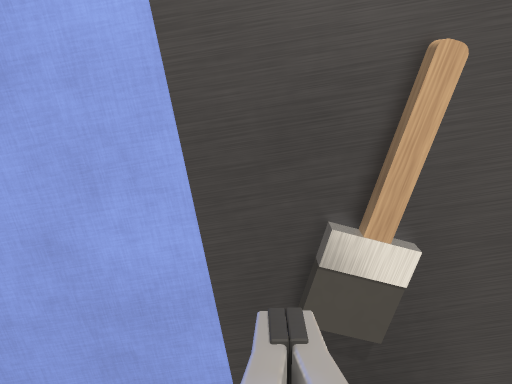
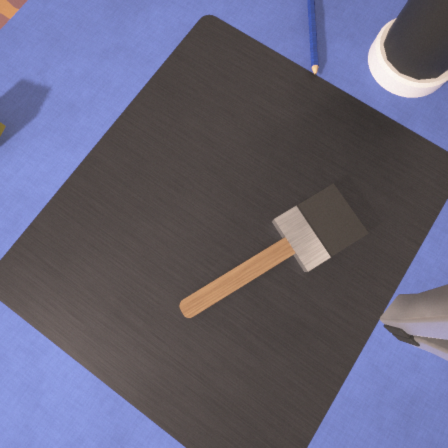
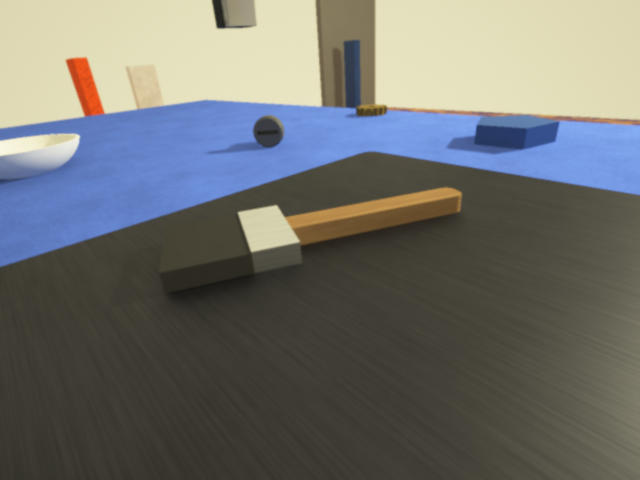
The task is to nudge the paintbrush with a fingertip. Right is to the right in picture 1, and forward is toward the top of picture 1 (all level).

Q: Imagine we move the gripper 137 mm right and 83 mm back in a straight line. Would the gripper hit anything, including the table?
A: No.
